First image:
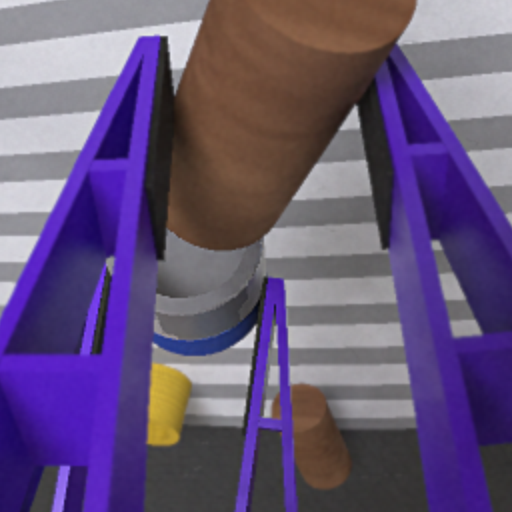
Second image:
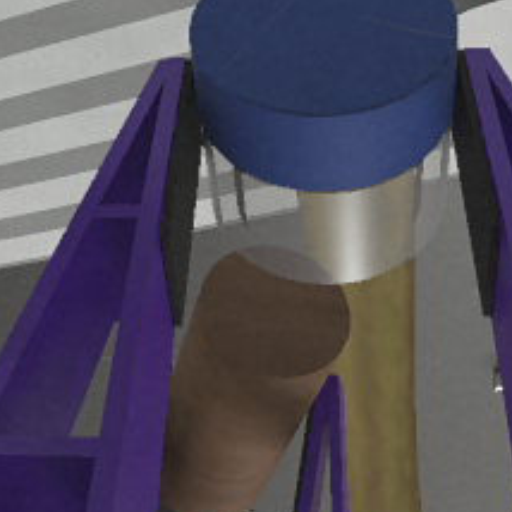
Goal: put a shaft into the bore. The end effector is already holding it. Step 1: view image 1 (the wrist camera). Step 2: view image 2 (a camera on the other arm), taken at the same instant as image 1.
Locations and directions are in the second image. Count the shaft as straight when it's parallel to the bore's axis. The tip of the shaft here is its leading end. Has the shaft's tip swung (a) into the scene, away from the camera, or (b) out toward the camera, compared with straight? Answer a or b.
b

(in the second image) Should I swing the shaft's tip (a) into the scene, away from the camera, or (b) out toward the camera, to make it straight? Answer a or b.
a
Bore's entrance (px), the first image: (182, 237)
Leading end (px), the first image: (216, 186)
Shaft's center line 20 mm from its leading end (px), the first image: (254, 112)
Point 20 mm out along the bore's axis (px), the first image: (167, 181)
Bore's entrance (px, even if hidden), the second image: (329, 193)
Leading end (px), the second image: (275, 309)
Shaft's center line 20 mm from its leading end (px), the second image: (242, 386)
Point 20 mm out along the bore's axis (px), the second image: (332, 303)
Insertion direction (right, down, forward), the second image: [-0.04, -0.73, -0.68]
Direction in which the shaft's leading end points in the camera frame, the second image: [0.24, -0.67, -0.70]
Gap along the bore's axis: 20.7 mm
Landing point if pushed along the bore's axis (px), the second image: (265, 196)
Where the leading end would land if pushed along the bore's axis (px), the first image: (225, 243)

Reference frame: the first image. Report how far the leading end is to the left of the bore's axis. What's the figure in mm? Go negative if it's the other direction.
-6.3

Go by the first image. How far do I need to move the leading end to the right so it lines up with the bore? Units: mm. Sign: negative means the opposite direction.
-6.3
